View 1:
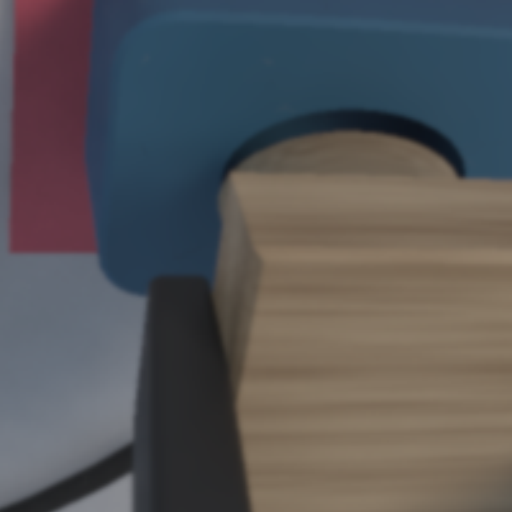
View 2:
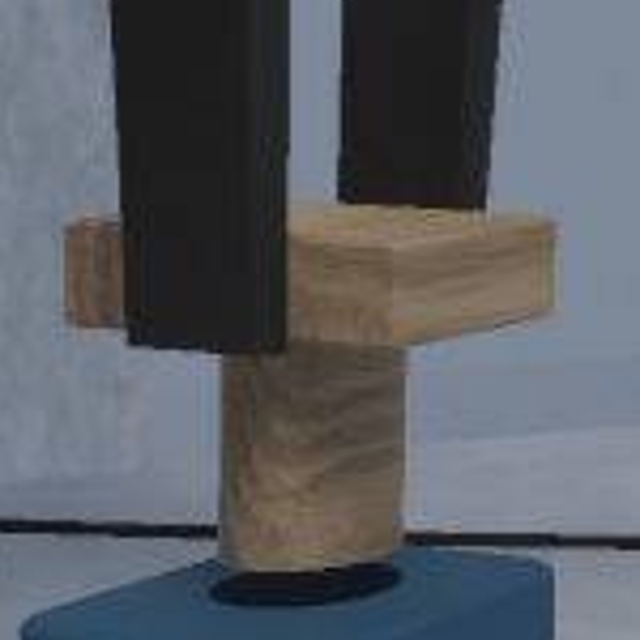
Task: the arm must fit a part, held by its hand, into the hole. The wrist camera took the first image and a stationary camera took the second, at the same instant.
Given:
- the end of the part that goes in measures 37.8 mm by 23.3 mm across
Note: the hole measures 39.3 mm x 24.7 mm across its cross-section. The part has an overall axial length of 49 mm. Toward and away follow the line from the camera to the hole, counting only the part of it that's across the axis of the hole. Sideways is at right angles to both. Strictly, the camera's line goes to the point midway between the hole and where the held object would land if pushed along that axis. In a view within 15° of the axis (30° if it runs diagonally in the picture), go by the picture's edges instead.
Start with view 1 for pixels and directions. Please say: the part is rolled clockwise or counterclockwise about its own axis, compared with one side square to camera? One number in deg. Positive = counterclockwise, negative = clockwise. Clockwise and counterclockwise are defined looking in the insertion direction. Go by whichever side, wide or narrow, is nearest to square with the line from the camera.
-29
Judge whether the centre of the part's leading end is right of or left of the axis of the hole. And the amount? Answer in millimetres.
Left, 1.8 mm
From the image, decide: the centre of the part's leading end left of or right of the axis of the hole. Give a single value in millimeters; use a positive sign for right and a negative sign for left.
-1.8
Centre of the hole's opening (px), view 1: x=346, y=179
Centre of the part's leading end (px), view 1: x=342, y=199
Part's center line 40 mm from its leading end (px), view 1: x=417, y=384
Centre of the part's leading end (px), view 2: x=311, y=549
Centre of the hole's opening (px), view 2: x=307, y=584
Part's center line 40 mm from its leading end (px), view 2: x=316, y=280
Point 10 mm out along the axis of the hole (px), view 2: x=308, y=517
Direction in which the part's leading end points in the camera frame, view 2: [-0.02, 1.00, 0.07]
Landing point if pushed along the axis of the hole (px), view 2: x=311, y=581
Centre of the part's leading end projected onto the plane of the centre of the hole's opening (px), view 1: x=334, y=181
